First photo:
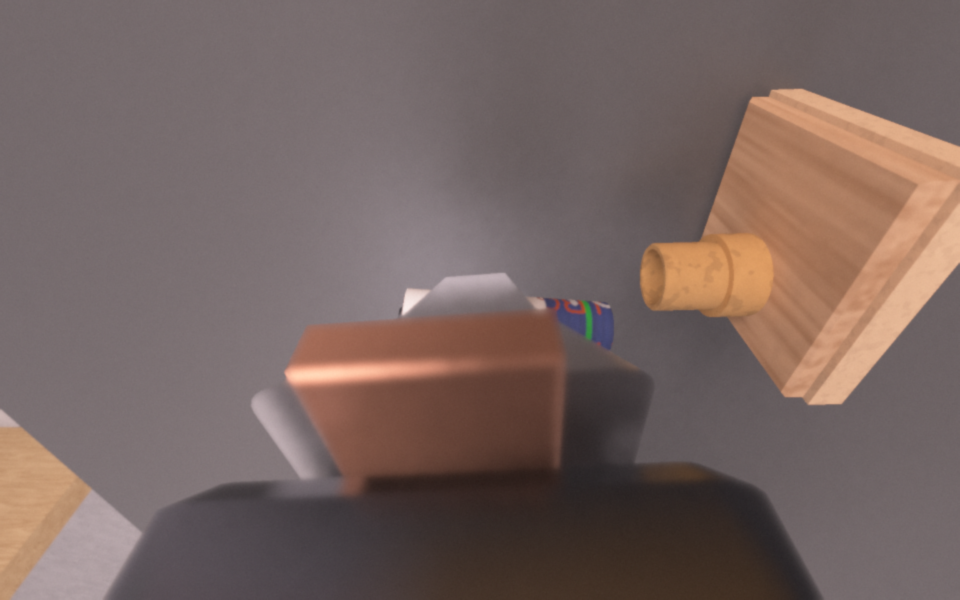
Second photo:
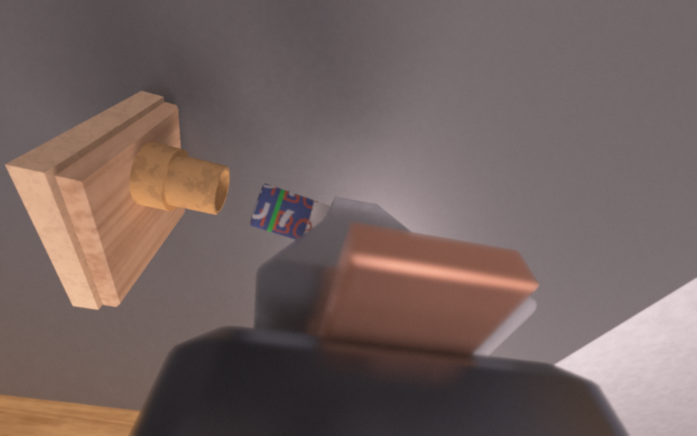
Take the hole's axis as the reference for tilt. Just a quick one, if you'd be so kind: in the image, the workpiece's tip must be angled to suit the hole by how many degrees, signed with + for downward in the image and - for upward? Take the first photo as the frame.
-5°
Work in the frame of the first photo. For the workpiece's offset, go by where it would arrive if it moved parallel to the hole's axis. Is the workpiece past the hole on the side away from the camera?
No
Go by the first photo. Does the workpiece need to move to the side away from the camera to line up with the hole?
Yes
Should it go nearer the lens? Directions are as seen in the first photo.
No
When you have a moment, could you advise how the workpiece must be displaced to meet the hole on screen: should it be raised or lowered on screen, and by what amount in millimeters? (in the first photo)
Raised, 13 mm
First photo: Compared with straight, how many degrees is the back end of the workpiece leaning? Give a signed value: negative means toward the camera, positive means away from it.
-5°
